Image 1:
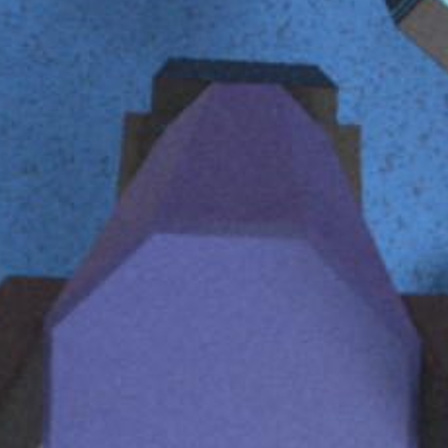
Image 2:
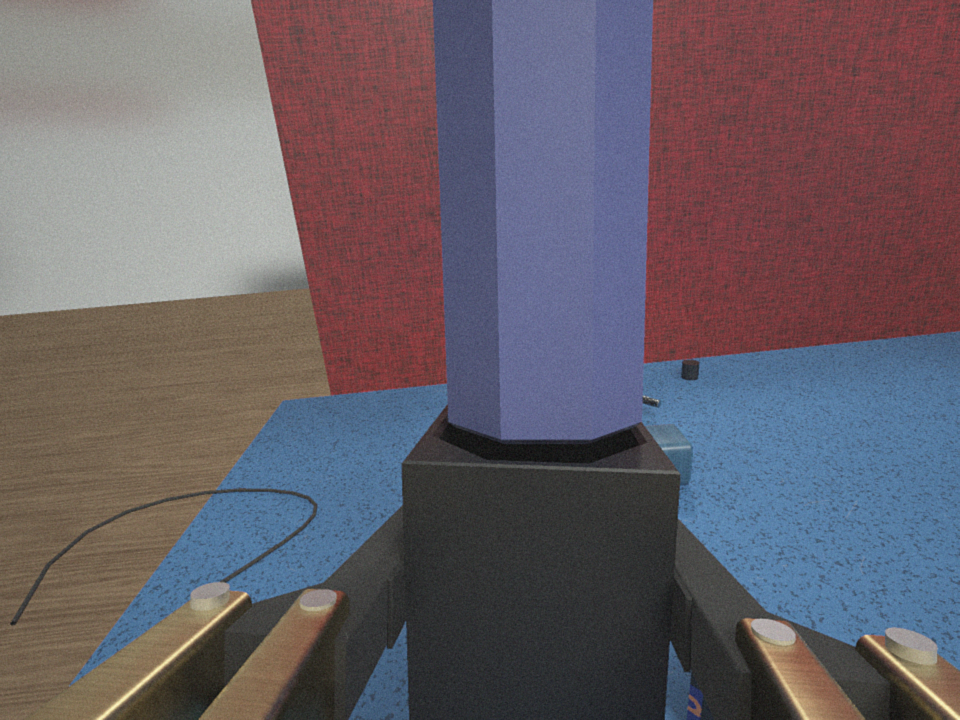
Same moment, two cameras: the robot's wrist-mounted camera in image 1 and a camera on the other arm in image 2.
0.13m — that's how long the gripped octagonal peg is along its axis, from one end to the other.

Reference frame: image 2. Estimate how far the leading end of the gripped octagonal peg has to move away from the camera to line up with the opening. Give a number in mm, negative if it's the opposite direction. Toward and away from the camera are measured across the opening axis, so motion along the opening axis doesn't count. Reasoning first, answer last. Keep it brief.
Tip at [542, 416], opening at [537, 426]
Gap along the axis ≈ 1.0 mm
Pushed straight in, it lands at [542, 421]
Its miss has a component of 4.5 px away from the camera
Scale that way ≈ 1.38 px/mm
Offset = 4.5 / 1.38 = 3.3 mm
So: -3.3

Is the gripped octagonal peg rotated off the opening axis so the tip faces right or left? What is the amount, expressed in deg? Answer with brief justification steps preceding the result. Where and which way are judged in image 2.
Tip at [542, 416]
50 mm back along its center line: [540, 167]
If it were straight, that would be at [546, 167]
The difference has a component of 5.9 px left
At about 5.18 px/mm, that's 5.9 / 5.18 = 1.1 mm
Its tail end leans asin(1.1 / 50) = 1° that way, so its tip points right
So: Right, 1 degree
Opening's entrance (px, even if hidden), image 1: [239, 175]
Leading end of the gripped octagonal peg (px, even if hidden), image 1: [244, 162]
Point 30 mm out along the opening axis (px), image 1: [240, 205]
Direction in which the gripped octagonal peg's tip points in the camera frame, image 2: [0.02, 0.99, 0.15]
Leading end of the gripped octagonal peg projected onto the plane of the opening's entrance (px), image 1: [244, 161]

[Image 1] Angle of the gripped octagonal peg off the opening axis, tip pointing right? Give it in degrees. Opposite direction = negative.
1

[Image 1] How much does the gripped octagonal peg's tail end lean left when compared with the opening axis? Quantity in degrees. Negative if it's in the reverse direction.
1

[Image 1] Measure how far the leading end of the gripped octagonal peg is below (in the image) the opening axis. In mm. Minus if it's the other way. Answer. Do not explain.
-3.3

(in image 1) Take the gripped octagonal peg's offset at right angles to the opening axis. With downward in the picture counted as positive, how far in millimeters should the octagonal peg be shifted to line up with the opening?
+3.3 mm
